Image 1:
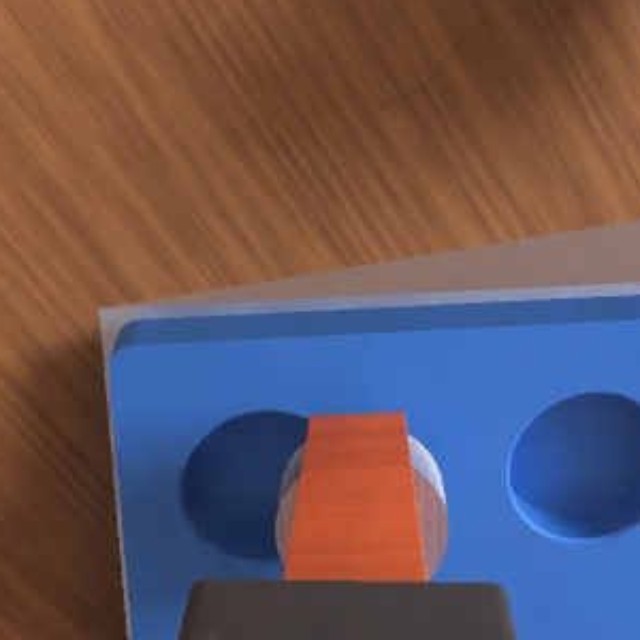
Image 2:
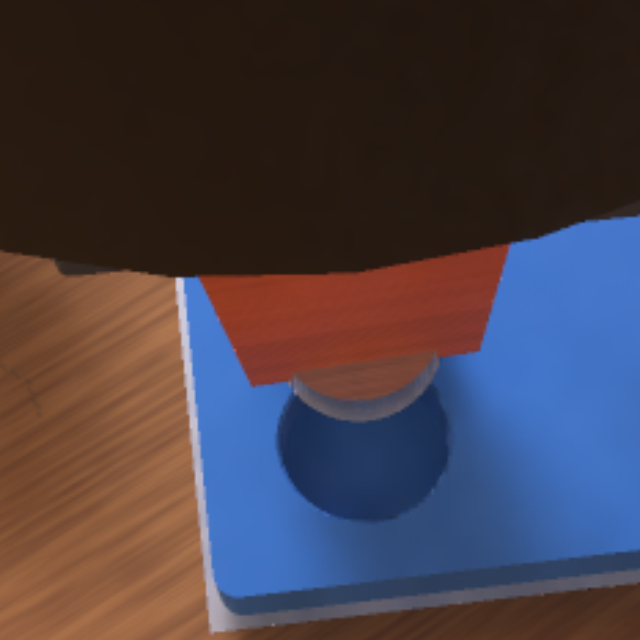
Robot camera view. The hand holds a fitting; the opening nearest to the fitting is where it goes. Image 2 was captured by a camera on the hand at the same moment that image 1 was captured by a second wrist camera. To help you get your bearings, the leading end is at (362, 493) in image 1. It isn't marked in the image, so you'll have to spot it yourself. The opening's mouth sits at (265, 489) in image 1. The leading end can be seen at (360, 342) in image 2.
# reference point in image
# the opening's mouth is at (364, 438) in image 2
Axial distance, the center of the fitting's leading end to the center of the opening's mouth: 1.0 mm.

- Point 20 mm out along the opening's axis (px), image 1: (269, 586)
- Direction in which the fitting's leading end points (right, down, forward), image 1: [0.00, -0.27, 0.96]
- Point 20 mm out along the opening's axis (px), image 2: (363, 365)
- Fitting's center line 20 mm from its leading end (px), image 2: (354, 277)
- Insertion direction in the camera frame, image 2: [0.07, 0.20, 0.98]
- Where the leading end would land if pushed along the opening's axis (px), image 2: (360, 345)
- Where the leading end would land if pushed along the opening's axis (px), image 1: (361, 489)

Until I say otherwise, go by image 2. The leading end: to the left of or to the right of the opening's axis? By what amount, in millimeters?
0 mm

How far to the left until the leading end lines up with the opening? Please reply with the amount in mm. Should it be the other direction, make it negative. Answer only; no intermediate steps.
0

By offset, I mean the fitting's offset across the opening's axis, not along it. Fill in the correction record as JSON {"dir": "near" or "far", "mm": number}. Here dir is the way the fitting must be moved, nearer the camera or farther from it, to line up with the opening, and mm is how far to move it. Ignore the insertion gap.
{"dir": "near", "mm": 11}

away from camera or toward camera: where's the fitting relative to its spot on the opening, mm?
away from camera, 11 mm

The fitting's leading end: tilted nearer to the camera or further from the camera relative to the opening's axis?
Further

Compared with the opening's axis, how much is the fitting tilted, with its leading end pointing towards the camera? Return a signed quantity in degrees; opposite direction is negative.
-5.6

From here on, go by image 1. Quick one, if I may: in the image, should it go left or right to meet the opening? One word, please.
left

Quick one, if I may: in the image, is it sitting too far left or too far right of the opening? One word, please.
right
